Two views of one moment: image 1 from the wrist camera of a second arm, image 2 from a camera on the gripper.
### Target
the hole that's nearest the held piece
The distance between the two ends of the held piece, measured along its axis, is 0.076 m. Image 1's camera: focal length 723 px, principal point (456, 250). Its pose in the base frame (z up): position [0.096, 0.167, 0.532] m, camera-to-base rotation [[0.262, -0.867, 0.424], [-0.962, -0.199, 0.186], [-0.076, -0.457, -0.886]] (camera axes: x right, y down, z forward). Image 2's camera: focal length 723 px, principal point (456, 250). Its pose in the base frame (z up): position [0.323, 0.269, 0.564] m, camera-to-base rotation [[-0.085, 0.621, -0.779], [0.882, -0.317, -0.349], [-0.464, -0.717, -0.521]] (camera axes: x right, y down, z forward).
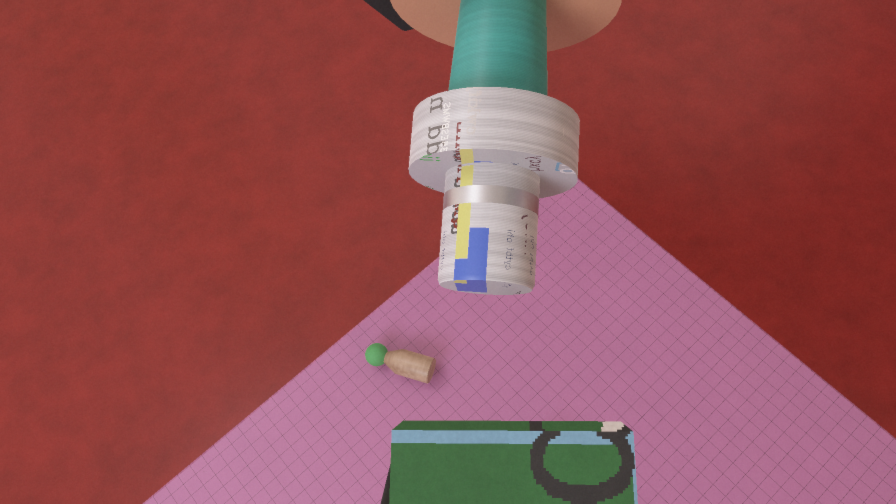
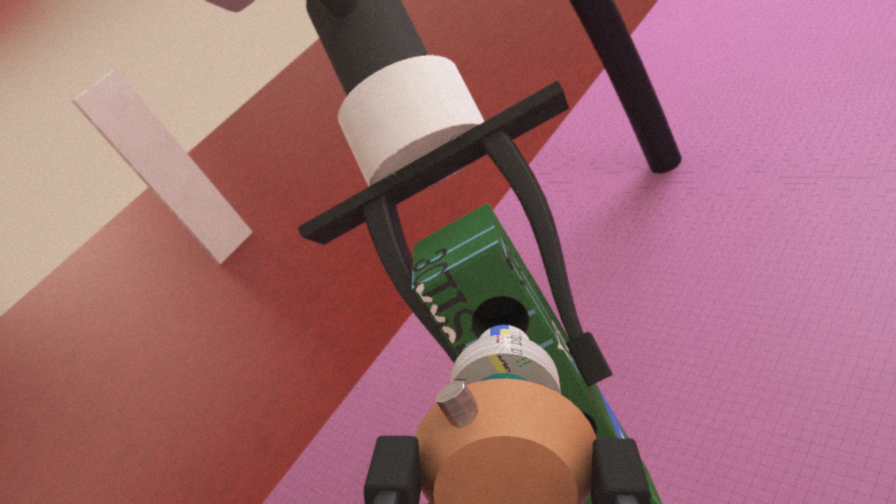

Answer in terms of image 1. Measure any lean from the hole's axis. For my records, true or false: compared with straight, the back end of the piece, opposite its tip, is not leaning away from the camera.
True
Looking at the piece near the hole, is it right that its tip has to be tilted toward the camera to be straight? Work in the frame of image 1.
Yes
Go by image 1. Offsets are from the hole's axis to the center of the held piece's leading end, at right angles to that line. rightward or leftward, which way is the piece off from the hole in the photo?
leftward
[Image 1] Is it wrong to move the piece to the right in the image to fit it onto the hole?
No
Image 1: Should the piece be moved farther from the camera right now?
Yes
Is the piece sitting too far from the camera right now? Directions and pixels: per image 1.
No
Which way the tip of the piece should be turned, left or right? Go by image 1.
It should be turned to the right.
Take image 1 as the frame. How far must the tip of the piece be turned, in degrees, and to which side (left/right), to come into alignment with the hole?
4 degrees, right
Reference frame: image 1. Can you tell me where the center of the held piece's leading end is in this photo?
(485, 287)
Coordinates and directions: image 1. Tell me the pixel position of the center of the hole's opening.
(490, 429)
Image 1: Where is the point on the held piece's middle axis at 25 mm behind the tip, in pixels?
(493, 165)
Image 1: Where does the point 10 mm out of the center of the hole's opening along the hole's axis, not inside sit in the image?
(490, 376)
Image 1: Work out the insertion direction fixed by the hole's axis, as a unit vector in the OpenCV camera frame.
[-0.01, 0.96, -0.29]
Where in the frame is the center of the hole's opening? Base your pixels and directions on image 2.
(500, 322)
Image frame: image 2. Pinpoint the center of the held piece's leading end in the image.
(504, 348)
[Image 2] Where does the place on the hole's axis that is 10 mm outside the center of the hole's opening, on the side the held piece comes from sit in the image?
(503, 335)
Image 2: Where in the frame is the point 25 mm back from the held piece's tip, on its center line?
(504, 387)
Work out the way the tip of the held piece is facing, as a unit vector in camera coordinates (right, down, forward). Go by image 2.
[0.06, -0.35, 0.94]
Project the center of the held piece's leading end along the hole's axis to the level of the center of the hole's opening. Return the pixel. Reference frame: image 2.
(496, 312)
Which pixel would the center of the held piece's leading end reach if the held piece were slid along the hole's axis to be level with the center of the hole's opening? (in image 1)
(486, 428)
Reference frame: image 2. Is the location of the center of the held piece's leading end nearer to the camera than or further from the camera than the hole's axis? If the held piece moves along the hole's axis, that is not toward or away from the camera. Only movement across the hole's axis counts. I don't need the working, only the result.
nearer
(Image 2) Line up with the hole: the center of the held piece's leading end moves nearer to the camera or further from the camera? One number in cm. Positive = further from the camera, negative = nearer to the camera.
0.4
